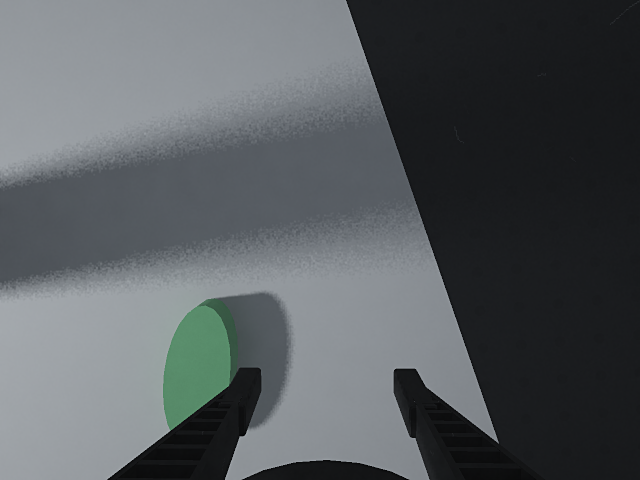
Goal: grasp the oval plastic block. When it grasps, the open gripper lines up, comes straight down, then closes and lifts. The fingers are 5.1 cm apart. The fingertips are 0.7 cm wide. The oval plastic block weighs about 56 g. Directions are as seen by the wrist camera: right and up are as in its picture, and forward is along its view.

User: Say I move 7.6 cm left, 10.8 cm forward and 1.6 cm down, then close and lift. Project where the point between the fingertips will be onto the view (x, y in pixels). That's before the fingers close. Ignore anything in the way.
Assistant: (206, 350)

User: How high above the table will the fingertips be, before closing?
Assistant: 0.8 cm

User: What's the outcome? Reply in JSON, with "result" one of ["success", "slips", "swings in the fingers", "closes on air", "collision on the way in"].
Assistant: {"result": "success"}
